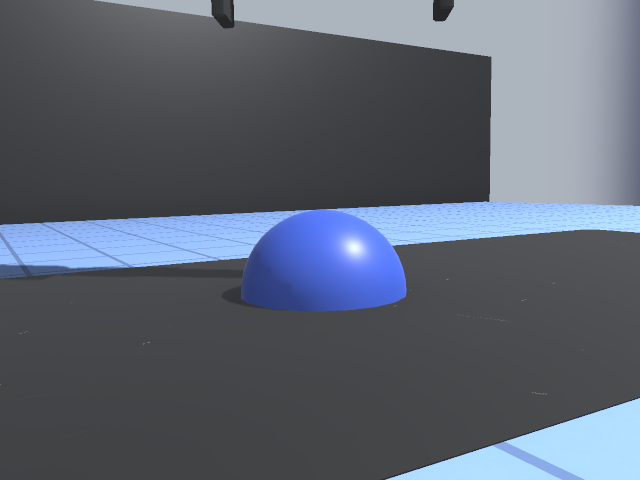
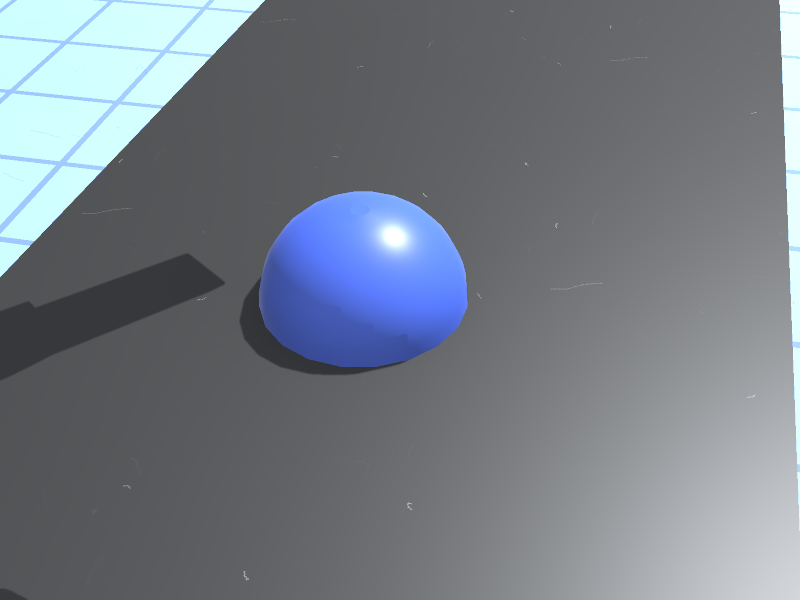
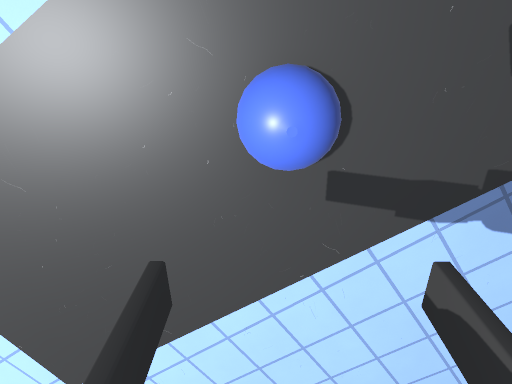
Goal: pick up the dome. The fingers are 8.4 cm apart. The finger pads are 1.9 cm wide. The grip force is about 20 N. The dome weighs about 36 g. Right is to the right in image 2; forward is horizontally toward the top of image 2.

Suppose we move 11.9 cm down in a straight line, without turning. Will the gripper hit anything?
Yes
